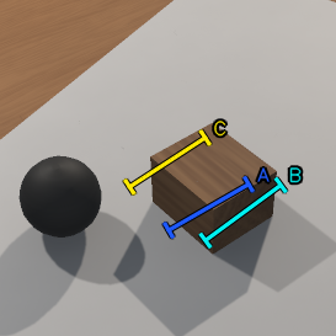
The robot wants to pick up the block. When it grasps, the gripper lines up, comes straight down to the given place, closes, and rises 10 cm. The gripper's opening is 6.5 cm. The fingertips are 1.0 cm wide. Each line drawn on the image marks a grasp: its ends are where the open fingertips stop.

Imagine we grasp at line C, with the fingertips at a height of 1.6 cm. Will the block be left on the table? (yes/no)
yes
